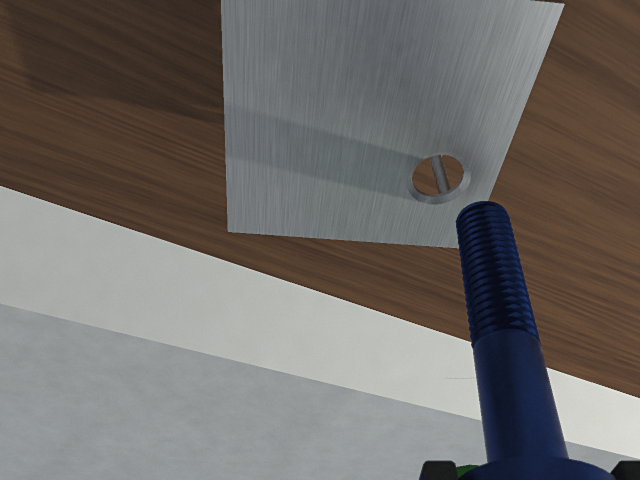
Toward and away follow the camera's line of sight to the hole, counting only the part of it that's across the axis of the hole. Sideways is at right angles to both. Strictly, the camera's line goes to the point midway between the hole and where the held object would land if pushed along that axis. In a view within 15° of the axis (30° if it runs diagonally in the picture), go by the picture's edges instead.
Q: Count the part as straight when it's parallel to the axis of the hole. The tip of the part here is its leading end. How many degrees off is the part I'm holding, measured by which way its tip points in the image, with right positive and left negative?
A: 5°
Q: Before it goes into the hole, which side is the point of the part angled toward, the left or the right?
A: It's angled toward the right.
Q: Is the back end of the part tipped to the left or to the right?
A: left
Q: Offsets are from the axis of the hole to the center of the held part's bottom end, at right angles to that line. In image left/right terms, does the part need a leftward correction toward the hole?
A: Yes
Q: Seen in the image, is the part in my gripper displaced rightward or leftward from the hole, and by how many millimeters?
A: Rightward, 9 mm
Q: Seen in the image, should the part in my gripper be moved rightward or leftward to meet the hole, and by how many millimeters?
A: Leftward, 9 mm
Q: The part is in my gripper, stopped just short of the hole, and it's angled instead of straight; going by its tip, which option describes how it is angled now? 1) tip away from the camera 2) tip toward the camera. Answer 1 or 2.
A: 1
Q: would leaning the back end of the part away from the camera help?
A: yes
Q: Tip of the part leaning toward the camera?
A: No
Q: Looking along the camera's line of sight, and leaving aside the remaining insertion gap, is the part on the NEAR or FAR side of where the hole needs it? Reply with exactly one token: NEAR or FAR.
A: FAR
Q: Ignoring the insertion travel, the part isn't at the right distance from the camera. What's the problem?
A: It's too far from the camera.
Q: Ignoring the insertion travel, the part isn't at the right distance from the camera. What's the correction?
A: Bring it closer to the camera.
